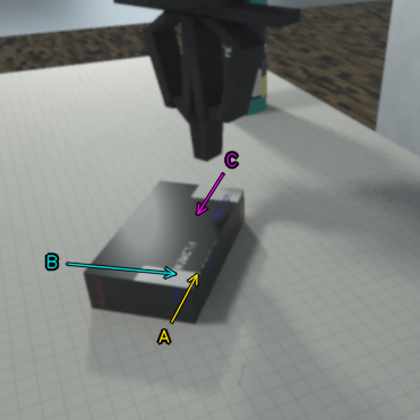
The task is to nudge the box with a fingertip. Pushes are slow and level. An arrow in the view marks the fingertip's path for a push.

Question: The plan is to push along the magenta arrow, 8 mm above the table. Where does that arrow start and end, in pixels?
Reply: From (223, 173) to (197, 213)

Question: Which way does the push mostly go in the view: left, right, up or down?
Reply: down

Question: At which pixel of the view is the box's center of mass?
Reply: (175, 243)

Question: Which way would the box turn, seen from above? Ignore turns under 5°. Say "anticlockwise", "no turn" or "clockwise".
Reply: no turn
